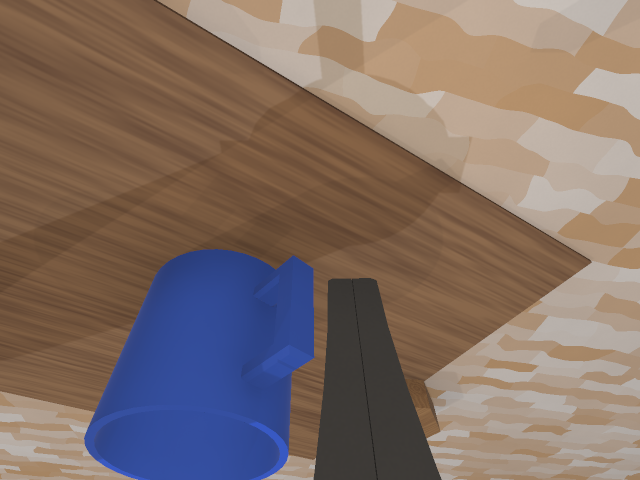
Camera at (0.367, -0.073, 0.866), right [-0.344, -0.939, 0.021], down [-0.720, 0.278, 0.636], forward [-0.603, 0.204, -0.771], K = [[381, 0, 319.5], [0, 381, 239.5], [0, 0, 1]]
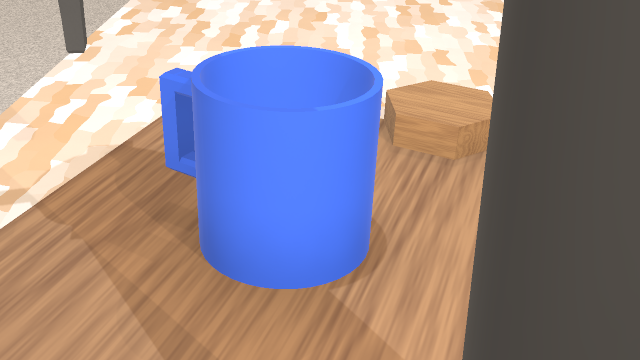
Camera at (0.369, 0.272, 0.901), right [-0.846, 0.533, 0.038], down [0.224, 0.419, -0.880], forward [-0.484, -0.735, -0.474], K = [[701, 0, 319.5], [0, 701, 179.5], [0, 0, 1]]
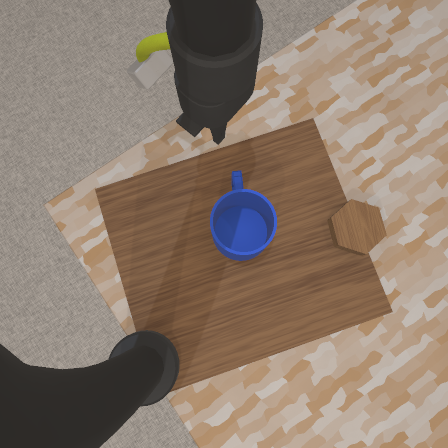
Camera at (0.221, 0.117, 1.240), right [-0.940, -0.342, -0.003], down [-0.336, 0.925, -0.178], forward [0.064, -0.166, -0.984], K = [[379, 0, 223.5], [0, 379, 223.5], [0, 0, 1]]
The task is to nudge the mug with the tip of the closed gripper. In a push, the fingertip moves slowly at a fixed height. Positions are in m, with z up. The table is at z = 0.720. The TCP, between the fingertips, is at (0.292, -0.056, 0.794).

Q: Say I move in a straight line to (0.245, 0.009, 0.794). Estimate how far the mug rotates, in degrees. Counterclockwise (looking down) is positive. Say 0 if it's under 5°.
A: 0
